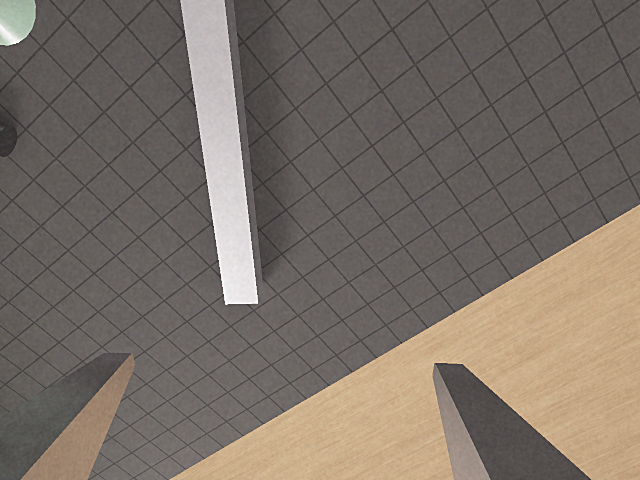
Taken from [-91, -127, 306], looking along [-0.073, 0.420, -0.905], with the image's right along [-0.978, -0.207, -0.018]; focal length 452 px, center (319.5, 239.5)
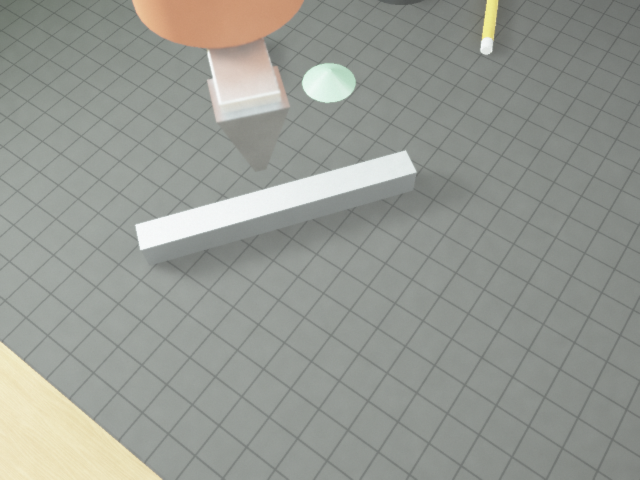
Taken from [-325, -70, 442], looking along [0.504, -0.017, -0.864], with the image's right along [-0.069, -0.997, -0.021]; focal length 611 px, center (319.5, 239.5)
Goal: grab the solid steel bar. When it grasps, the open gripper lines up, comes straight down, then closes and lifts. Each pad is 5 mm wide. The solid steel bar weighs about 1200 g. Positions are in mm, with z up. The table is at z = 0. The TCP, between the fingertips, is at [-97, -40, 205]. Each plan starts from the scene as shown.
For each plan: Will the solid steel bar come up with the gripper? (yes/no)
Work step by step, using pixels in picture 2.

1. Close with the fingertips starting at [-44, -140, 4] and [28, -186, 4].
Open fingertips: [390, 209] and [430, 140]
Their height above the table: 4 mm
Way in: clear.
The fingers overlap it by 22 mm from their tips.
They meet a corner or a slope.
That's too steep for friction to hold.
Answer: no

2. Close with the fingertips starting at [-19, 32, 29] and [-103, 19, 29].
Open fingertips: [182, 183] and [195, 271]
Their height above the table: 29 mm
Way in: clear.
Between the pads: nothing. They close 2 mm short of it.
Answer: no
